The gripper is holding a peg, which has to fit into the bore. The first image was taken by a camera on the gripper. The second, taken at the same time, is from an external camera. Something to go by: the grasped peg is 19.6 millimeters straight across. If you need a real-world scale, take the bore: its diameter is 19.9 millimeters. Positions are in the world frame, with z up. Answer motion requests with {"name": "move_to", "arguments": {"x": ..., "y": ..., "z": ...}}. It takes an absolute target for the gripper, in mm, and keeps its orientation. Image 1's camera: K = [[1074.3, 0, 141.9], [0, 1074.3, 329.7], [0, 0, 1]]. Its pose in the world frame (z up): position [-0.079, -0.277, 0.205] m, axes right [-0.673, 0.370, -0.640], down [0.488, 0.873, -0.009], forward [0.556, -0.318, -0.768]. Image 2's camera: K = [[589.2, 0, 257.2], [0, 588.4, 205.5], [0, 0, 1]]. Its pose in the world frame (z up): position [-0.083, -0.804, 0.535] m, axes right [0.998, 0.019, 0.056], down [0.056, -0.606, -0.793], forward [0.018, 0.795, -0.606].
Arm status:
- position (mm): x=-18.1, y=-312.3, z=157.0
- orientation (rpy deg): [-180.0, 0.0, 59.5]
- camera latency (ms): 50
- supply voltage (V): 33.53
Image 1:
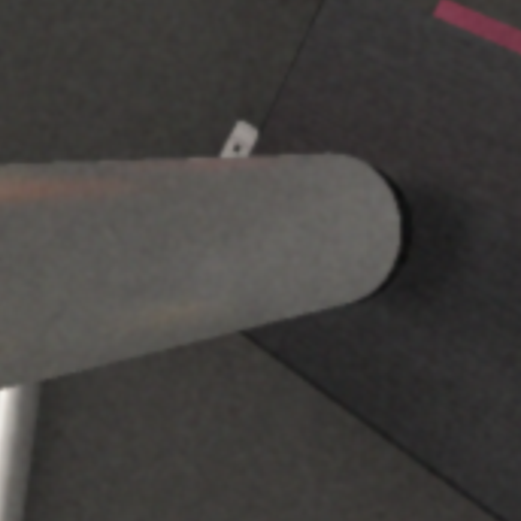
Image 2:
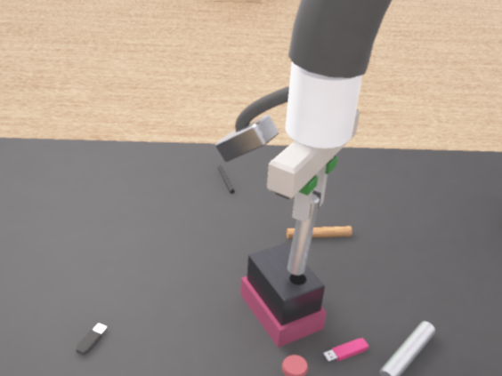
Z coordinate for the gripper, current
157.0
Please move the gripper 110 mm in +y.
{"name": "move_to", "arguments": {"x": -18.1, "y": -202.3, "z": 157.0}}
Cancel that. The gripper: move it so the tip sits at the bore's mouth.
{"name": "move_to", "arguments": {"x": -14.6, "y": -314.6, "z": 147.1}}
